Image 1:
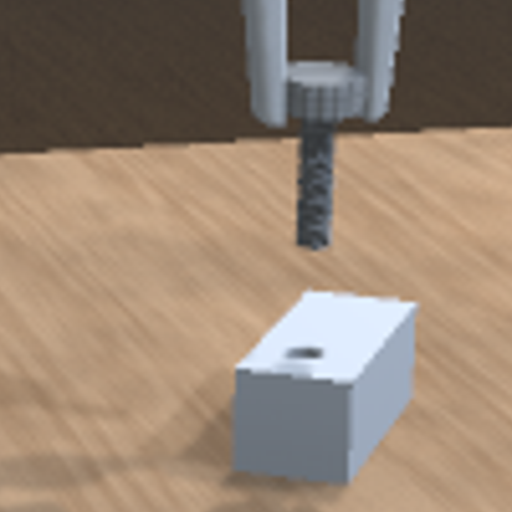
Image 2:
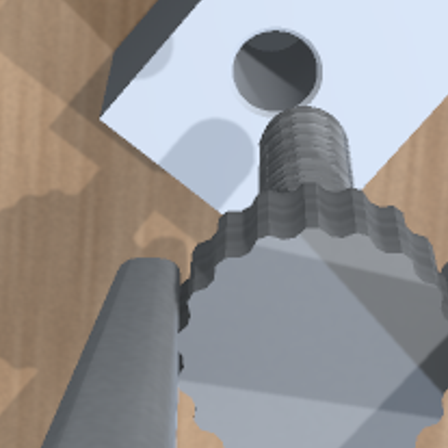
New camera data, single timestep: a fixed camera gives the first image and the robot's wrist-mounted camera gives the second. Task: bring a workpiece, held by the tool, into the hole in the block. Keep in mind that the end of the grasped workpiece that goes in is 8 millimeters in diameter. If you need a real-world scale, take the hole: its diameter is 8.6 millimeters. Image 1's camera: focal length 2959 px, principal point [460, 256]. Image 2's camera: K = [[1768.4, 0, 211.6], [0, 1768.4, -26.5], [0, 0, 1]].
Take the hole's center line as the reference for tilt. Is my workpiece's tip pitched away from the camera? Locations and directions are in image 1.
Yes.
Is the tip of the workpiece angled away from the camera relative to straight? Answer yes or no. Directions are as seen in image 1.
yes
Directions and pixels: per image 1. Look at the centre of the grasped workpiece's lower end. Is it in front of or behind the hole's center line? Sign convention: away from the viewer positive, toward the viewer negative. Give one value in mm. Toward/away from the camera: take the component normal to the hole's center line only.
+2
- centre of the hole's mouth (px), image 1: [302, 352]
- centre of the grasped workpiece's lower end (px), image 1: [313, 244]
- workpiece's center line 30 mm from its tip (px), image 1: [318, 108]
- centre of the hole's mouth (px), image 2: [275, 72]
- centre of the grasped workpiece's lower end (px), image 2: [303, 146]
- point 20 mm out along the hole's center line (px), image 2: [280, 141]
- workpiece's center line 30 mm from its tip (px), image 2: [313, 304]
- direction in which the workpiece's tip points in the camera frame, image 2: [0.03, -0.29, 0.96]
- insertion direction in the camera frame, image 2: [0.01, -0.25, 0.97]
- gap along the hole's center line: 24 mm
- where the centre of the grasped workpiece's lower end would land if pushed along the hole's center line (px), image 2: [294, 64]
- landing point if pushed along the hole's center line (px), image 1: [309, 349]
